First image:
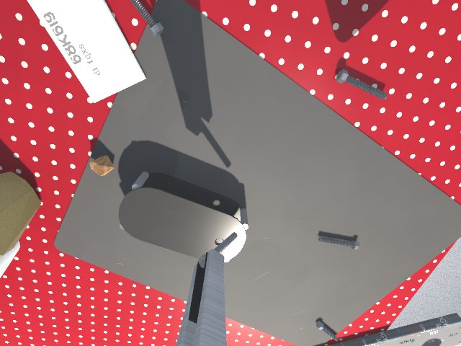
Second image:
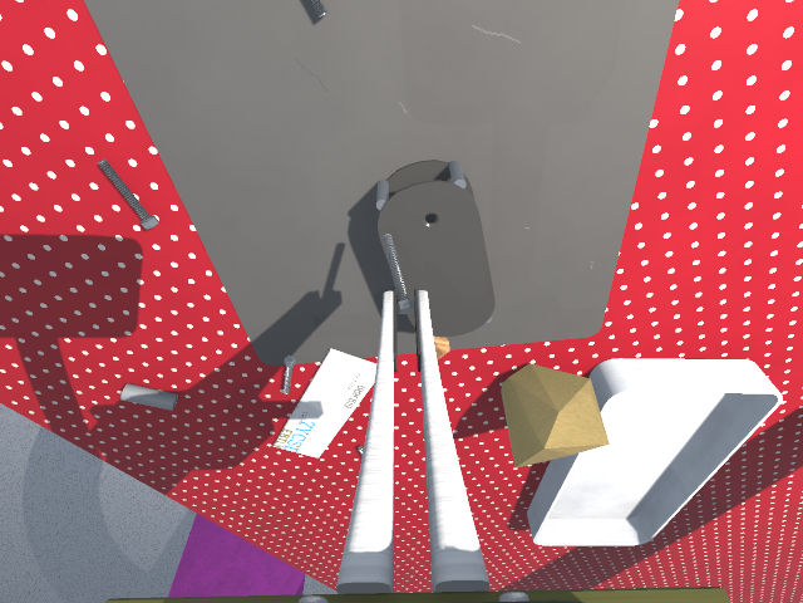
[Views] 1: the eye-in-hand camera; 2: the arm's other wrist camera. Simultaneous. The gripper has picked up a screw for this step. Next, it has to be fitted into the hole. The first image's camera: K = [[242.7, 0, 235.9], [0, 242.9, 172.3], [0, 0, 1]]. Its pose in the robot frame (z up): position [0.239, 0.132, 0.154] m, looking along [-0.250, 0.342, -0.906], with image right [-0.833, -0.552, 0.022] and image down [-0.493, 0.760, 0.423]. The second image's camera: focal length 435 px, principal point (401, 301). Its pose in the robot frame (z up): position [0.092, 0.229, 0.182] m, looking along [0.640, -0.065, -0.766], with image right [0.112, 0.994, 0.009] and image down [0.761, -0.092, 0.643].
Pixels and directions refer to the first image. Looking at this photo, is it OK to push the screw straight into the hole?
Not yet. Swing the screw's back end 31.9° right and 7.7° farther from the camera, pivoting on its tip. Move the screw 10.2 mm left and 15.1 mm farther from the camera. Then guide it straight in.
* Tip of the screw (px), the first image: (235, 234)
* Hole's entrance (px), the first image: (219, 242)
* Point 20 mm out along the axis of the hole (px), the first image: (218, 264)
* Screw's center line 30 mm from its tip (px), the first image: (206, 260)
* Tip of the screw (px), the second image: (386, 236)
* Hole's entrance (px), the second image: (430, 219)
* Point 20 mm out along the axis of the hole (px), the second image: (434, 246)
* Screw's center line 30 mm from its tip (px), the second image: (405, 305)
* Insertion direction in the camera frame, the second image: [-0.01, -0.64, 0.77]
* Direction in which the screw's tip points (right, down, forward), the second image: [-0.24, -0.91, 0.33]
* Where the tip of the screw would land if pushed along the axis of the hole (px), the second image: (387, 222)
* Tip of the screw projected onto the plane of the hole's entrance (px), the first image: (234, 224)

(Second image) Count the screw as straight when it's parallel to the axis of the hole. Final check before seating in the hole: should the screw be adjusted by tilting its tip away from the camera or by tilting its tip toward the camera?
It should be adjusted by tilting its tip 30.6° away from the camera.

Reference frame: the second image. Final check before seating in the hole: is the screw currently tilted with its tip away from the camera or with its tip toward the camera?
It is tilted with its tip 30.6° toward the camera.

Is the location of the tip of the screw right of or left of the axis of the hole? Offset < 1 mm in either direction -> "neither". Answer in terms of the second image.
Left

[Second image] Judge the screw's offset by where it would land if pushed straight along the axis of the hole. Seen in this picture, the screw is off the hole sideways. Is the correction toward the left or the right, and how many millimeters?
Toward the right, 18.2 mm
